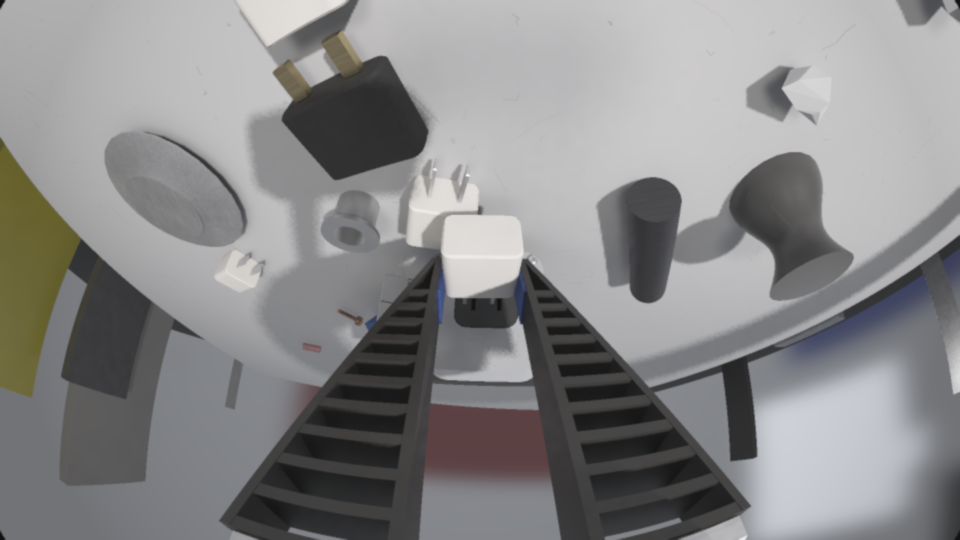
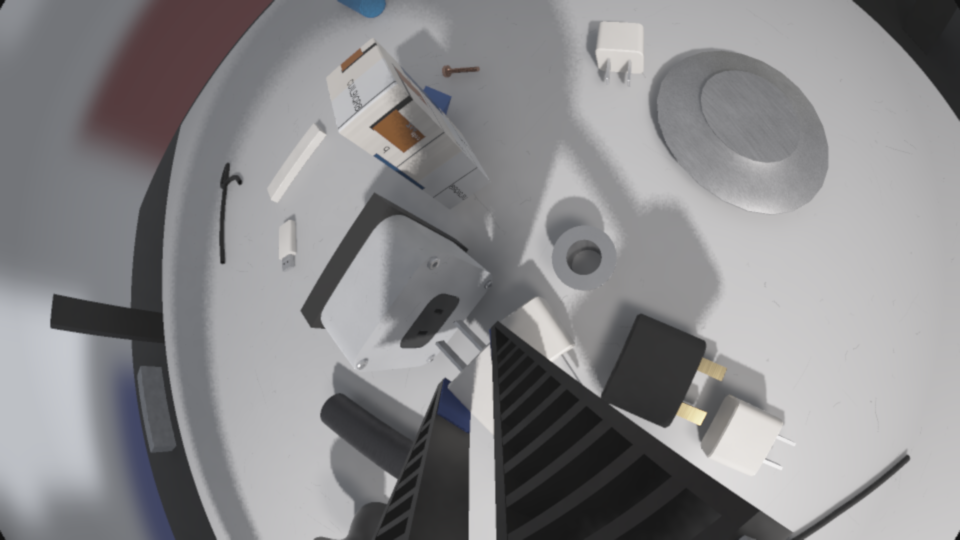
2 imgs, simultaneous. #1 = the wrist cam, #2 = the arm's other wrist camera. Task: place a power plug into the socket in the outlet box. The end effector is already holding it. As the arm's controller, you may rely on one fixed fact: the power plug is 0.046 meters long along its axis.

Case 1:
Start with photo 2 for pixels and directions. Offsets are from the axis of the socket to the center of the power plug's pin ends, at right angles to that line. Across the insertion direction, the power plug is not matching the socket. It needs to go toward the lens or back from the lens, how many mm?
Back from the lens, 2.6 mm.
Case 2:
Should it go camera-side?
No.
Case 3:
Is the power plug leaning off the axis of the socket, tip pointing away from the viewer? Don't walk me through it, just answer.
No
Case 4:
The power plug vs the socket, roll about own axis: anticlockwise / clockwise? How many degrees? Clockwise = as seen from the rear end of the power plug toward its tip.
Anticlockwise, 3 deg
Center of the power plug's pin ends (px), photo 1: [478, 298]
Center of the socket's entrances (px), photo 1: [486, 303]
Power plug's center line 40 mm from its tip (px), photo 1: [481, 244]
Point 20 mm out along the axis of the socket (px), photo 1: [484, 286]
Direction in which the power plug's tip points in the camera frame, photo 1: [-0.03, 0.57, 0.82]
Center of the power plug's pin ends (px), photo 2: [447, 331]
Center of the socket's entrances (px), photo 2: [430, 322]
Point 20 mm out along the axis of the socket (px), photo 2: [460, 352]
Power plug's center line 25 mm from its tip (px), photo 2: [488, 373]
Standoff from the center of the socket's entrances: 9.9 mm
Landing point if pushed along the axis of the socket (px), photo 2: [432, 316]
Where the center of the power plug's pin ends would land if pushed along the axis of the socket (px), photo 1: [479, 306]
